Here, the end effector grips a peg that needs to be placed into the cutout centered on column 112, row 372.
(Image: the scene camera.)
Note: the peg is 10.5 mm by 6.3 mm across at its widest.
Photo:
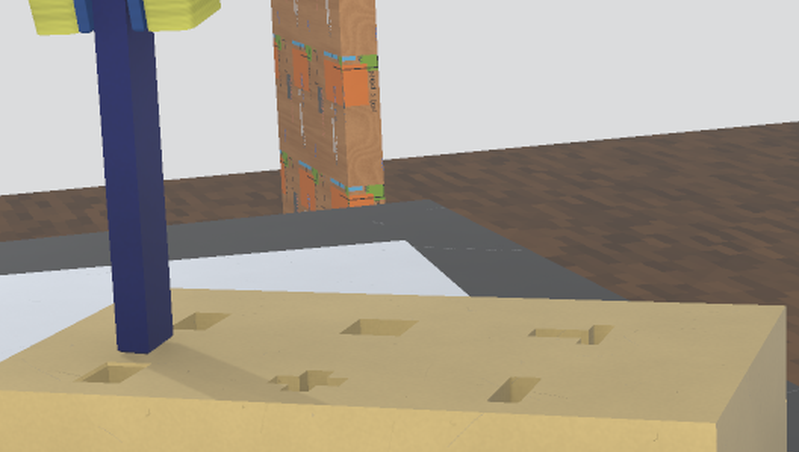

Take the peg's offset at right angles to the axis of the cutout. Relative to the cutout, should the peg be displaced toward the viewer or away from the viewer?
Toward the viewer
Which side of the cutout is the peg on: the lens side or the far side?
the far side
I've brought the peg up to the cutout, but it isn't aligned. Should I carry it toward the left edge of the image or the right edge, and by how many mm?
The left edge, 6.2 mm
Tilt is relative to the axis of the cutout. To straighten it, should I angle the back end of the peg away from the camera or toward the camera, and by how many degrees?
Away from the camera, 4 degrees
